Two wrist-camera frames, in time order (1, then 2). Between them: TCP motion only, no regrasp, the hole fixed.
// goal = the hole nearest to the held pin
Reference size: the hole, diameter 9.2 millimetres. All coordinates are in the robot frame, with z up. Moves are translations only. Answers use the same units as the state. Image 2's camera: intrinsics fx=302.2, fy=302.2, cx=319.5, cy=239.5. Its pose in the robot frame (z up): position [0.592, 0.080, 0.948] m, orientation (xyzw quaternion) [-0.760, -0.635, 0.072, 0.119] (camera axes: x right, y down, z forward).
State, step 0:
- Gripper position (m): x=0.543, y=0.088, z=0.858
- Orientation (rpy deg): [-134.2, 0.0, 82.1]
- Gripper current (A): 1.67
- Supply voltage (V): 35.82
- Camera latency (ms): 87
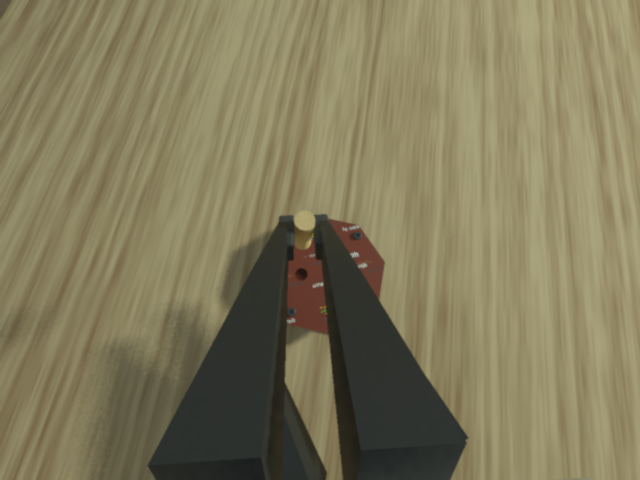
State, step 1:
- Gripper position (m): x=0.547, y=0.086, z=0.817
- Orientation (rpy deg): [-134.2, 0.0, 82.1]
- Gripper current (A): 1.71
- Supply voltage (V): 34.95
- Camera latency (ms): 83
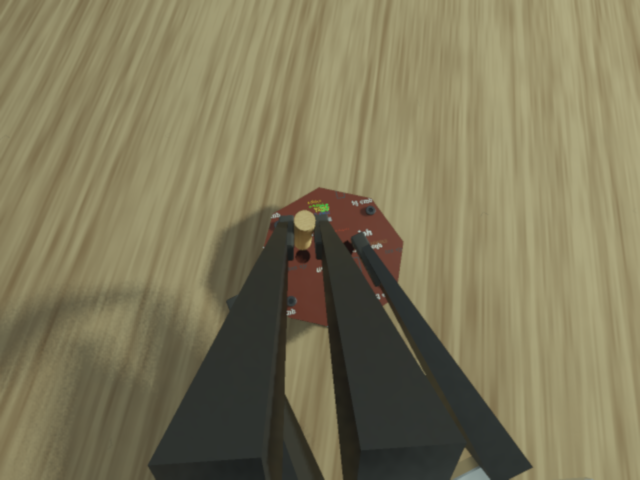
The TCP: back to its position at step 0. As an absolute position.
x=0.543, y=0.088, z=0.858
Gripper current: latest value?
1.71 A
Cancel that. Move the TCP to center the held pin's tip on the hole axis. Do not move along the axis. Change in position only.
x=0.001, y=0.000, z=0.000
